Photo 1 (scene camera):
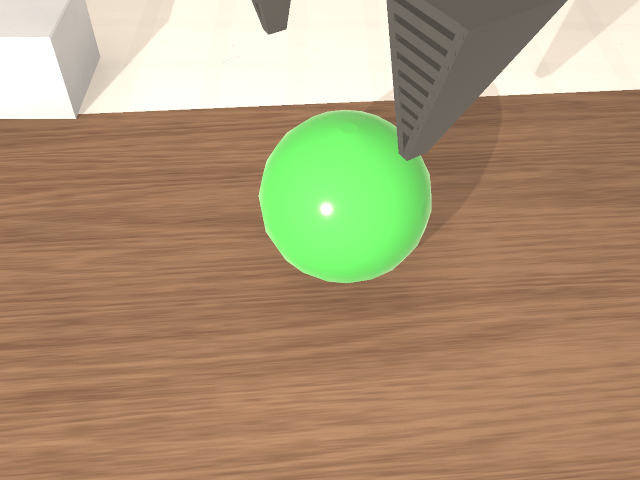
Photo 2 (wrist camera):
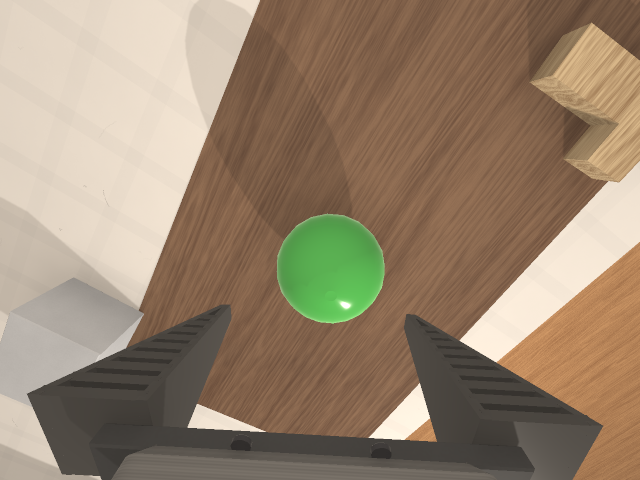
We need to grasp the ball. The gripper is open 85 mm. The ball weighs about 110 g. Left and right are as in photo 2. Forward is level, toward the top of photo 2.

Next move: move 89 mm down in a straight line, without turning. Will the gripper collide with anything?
Yes
